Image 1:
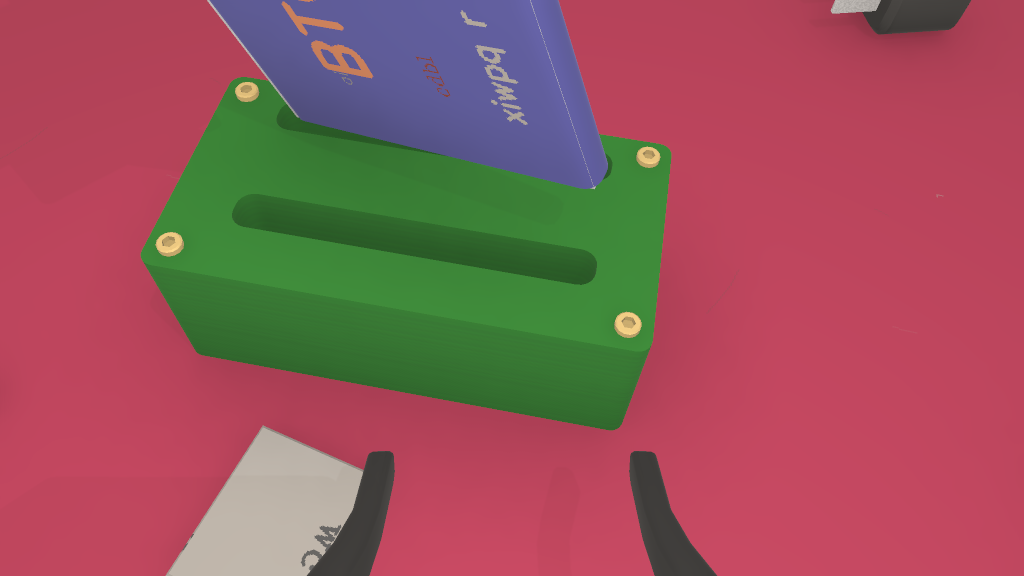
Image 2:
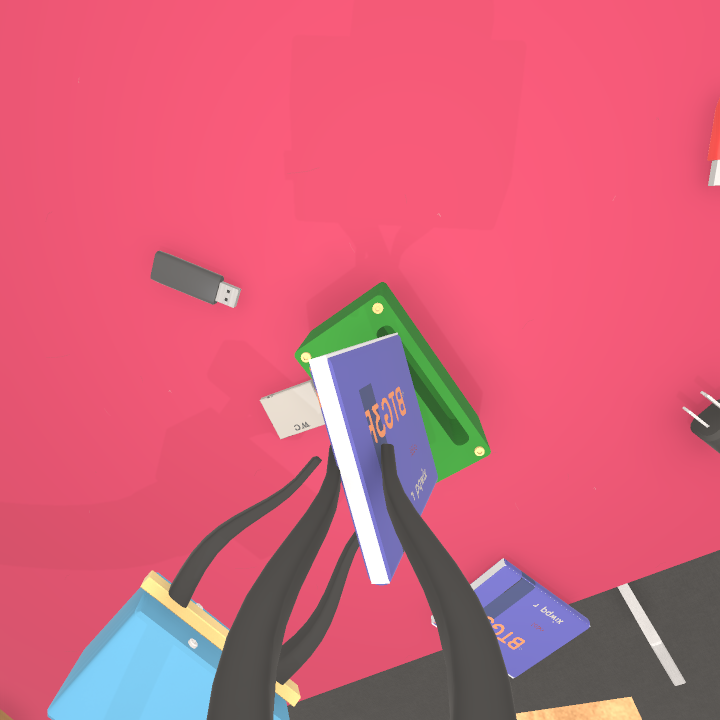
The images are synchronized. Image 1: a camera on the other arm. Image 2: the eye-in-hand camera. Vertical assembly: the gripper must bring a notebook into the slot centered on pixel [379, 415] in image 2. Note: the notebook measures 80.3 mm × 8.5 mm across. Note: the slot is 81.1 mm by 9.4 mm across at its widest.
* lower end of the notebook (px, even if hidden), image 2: [411, 408]
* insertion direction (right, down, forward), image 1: [-0.04, 0.54, 0.84]
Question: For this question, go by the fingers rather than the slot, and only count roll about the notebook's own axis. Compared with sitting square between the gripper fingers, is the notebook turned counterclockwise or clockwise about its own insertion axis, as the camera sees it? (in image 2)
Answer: Counterclockwise
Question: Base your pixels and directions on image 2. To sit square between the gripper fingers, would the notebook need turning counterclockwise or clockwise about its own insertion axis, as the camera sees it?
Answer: Clockwise
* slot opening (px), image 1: [412, 238]
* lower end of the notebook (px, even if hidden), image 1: [440, 138]
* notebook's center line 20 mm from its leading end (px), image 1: [405, 76]
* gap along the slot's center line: 11.0 mm
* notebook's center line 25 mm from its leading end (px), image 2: [398, 422]
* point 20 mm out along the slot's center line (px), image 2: [377, 433]
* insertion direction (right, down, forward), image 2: [0.09, -0.34, 0.94]
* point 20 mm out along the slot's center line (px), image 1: [406, 178]
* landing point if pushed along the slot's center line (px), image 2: [411, 399]
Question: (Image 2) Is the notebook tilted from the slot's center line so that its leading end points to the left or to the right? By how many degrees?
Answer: right, 16°
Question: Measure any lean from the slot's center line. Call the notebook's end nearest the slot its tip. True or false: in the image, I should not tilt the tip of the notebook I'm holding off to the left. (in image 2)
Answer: False
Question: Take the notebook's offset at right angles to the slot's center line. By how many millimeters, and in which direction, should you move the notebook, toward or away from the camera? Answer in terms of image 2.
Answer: 10.1 mm away from the camera
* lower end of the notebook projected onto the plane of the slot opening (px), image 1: [441, 171]
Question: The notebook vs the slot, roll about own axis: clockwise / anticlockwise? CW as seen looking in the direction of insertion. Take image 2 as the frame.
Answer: clockwise
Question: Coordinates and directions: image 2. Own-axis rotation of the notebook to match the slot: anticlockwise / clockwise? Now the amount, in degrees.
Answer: anticlockwise, 17°
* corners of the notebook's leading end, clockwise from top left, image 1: [314, 96], [608, 162], [594, 190], [299, 118]
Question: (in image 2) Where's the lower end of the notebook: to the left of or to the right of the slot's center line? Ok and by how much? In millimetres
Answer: right, 17.2 mm
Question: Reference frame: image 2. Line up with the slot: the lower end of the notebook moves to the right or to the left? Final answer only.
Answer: left
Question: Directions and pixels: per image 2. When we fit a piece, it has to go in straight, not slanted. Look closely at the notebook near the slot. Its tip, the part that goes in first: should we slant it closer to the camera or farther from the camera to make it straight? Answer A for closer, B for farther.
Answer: A
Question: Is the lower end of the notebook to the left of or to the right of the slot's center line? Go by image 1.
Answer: right
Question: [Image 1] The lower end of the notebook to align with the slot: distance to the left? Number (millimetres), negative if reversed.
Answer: 7.5
